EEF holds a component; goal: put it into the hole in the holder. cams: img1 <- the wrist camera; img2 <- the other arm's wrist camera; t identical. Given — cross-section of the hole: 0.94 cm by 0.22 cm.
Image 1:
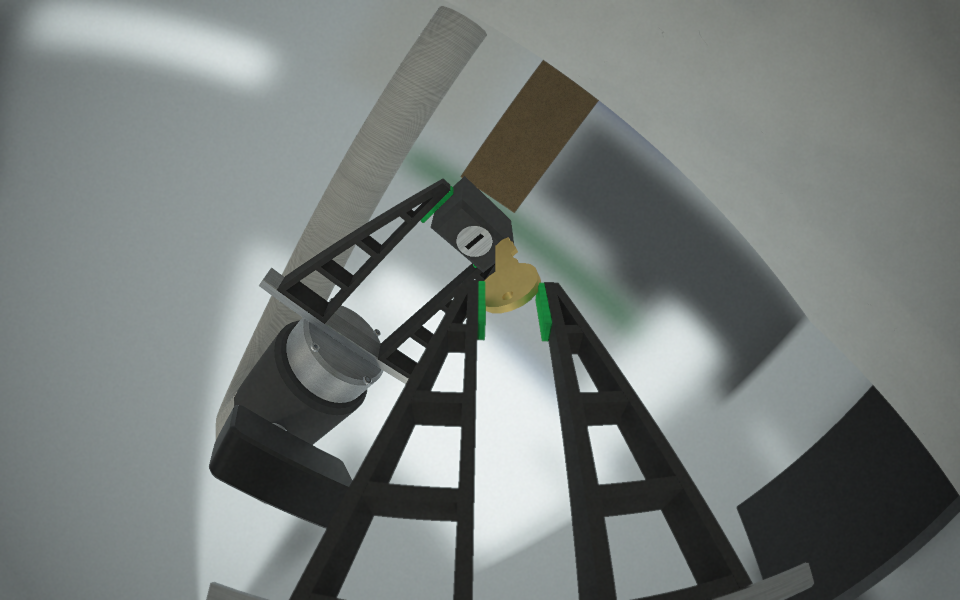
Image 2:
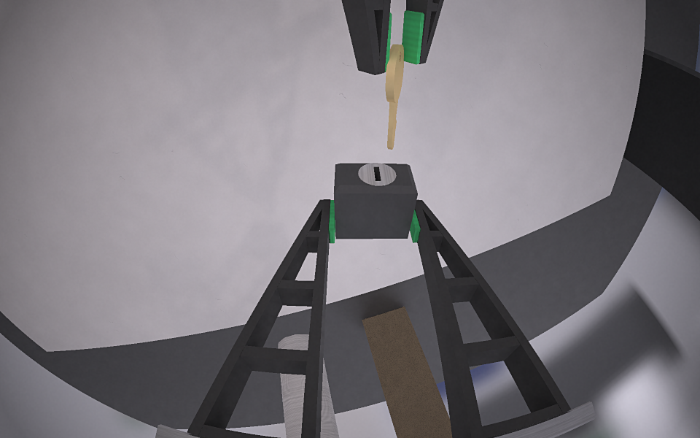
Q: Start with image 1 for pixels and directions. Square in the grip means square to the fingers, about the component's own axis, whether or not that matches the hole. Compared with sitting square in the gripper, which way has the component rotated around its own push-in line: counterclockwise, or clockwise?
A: It has rotated counterclockwise, by 27 degrees.
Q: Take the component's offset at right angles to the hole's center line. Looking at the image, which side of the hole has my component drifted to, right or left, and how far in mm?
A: Right, 13.1 mm
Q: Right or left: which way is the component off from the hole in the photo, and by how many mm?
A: Right, 13.1 mm
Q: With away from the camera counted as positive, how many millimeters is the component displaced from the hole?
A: -3.1 mm
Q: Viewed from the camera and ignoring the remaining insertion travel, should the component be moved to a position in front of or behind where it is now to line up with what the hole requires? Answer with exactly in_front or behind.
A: behind
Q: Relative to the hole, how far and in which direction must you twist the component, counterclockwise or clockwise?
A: Twist it 18° counterclockwise.
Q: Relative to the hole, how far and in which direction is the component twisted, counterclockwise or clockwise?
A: It's twisted 18° clockwise.
